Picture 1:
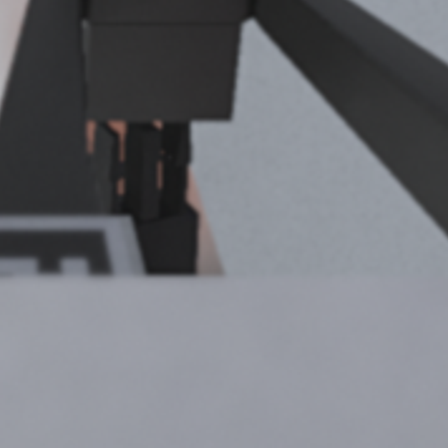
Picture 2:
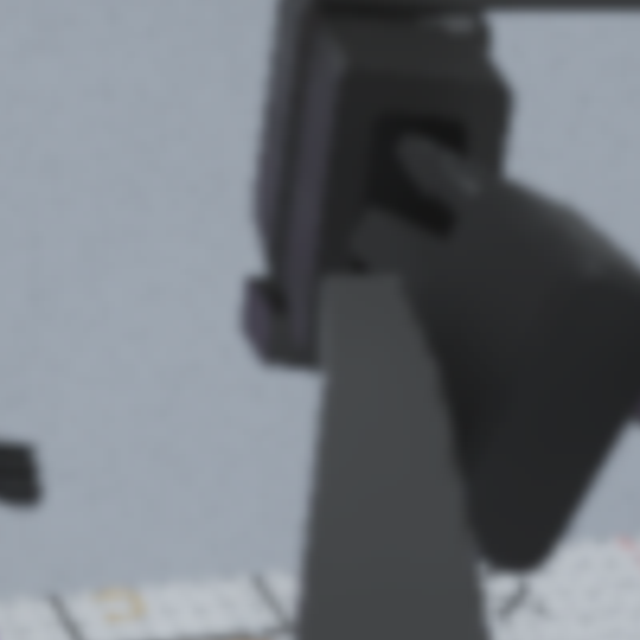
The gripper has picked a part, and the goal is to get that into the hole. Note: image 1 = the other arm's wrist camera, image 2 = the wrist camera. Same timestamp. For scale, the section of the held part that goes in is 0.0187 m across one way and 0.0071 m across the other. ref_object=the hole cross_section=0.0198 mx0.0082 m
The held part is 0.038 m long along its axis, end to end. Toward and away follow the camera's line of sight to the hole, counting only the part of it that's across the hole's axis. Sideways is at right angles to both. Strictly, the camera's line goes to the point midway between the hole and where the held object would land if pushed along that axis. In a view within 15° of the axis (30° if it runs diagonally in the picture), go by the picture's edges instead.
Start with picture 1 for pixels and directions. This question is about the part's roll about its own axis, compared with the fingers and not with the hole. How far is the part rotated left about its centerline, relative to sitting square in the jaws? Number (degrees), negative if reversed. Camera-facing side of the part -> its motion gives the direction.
-29.1
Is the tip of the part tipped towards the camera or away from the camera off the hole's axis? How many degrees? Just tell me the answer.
10.0 deg away
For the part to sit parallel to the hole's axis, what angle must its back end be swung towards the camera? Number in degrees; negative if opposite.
-10.0
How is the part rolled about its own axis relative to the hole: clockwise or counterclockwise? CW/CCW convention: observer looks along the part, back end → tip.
Clockwise
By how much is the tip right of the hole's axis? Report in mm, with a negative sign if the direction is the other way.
-1.2
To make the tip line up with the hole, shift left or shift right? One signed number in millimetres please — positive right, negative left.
1.2
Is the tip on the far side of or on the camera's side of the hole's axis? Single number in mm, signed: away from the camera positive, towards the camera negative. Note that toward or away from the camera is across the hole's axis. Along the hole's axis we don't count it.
1.9
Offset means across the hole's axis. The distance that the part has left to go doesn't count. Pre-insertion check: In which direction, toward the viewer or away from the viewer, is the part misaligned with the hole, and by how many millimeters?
Away from the viewer, 1.9 mm
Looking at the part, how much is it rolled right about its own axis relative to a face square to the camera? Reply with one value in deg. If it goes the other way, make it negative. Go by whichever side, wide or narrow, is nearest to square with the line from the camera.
32.0
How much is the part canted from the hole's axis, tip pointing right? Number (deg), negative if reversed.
-2.0
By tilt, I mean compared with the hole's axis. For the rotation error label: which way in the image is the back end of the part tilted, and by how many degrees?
Right, 2.0°
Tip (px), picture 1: [142, 120]
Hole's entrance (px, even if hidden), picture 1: [151, 96]
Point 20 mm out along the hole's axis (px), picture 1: [144, 185]
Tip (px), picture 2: [393, 240]
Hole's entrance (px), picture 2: [407, 226]
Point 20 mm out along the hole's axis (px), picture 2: [440, 307]
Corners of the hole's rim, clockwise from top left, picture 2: [374, 109], [471, 119], [439, 341], [344, 331]
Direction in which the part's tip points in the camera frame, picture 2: [-0.17, -0.22, 0.96]
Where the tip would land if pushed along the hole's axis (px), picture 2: [383, 215]
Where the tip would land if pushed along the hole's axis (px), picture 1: [144, 89]
